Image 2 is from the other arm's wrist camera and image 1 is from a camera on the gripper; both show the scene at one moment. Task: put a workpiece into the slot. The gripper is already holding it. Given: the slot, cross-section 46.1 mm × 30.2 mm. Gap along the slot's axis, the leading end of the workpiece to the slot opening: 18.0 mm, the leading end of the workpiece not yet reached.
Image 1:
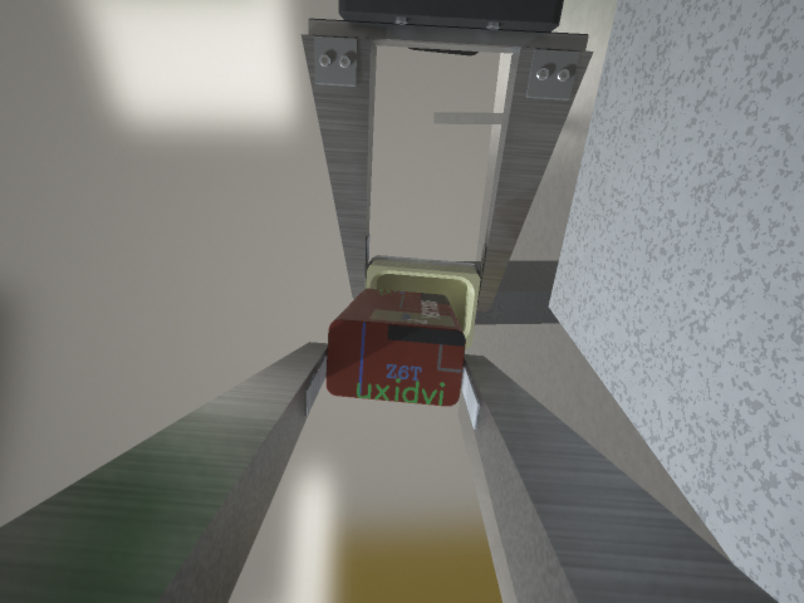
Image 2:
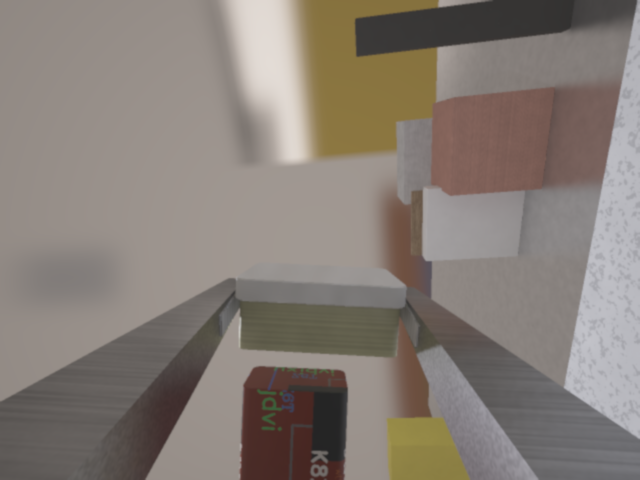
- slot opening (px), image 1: [420, 308]
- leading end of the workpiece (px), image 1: [403, 316]
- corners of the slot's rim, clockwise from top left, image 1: [374, 273], [472, 281], [464, 342], [371, 333]
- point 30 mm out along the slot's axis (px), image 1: [419, 327]
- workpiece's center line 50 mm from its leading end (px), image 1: [397, 347]
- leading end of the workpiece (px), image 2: [297, 377]
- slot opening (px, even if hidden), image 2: [318, 333]
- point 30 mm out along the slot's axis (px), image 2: [314, 407]
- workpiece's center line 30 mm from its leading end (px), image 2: [294, 454]
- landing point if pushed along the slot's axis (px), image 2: [299, 333]
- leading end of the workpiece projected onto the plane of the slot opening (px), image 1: [405, 306]
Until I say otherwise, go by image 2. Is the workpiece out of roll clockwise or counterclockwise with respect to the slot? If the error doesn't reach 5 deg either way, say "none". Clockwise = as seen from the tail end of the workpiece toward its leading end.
none
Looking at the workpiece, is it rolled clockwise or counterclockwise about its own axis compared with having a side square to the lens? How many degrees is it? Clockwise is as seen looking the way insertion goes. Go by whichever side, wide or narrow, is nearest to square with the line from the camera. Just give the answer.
counterclockwise, 3 deg
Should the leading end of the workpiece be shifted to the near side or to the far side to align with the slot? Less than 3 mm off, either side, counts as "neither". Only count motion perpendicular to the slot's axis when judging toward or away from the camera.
neither
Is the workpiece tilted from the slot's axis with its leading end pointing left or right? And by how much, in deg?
0 deg
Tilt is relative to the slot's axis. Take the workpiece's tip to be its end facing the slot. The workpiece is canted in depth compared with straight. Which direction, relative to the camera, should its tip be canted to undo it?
Toward the camera
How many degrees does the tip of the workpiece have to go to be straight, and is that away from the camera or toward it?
5°, toward the camera
